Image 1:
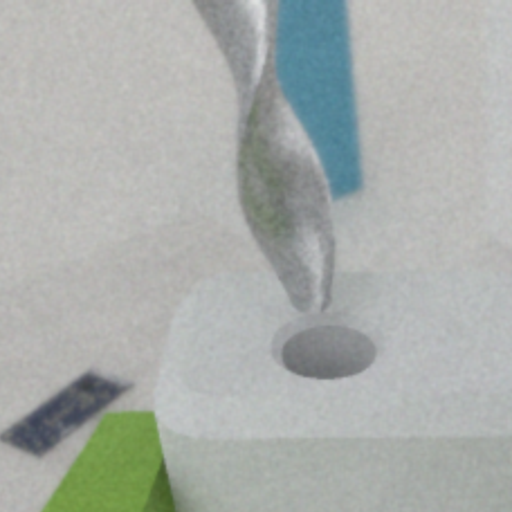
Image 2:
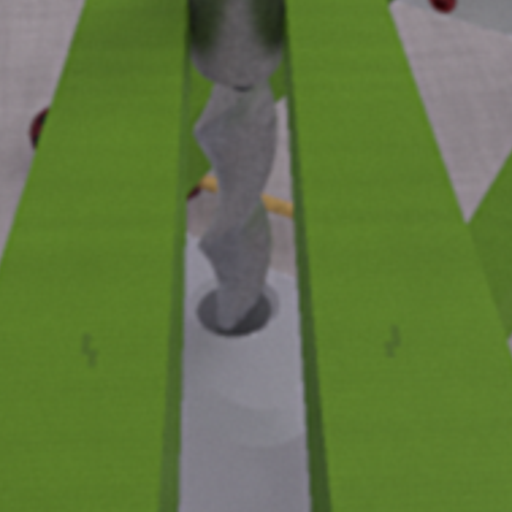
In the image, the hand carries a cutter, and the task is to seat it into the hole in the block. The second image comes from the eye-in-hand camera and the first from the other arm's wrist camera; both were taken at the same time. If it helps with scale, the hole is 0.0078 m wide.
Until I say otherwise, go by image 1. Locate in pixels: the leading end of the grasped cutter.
(310, 300)
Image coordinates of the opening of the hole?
(328, 344)
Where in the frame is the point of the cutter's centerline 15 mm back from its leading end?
(261, 105)
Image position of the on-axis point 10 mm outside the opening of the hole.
(320, 233)
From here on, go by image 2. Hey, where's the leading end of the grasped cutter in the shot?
(234, 299)
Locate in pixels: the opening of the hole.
(234, 304)
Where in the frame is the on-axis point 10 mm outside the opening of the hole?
(232, 230)
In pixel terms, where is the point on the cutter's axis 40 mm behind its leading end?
(236, 36)
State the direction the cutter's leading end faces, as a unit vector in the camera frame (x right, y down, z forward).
[-0.06, 0.60, 0.80]
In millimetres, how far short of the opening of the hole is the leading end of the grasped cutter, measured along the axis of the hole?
2.9 mm
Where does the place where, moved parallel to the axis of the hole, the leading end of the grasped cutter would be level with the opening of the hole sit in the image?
(234, 320)
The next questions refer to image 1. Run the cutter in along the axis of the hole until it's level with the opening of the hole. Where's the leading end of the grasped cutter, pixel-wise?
(312, 330)
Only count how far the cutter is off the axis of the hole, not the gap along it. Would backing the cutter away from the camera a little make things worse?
Yes
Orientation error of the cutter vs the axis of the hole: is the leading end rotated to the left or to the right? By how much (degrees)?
Right, 9.3°
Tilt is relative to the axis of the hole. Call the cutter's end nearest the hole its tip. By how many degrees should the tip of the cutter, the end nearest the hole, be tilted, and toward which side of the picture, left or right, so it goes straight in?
9.3° to the left
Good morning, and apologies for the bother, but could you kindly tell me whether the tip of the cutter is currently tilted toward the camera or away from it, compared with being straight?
Toward
